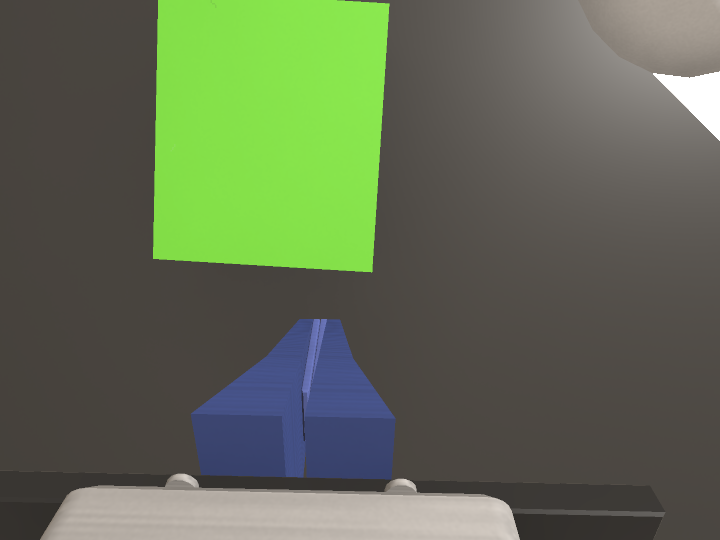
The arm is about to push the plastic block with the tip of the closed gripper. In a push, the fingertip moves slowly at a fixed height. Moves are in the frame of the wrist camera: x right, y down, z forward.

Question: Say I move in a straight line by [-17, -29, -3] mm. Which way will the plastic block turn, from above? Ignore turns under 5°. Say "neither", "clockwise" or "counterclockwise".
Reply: clockwise

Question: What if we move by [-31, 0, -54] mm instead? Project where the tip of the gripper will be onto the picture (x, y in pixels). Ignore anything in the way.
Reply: [93, 390]
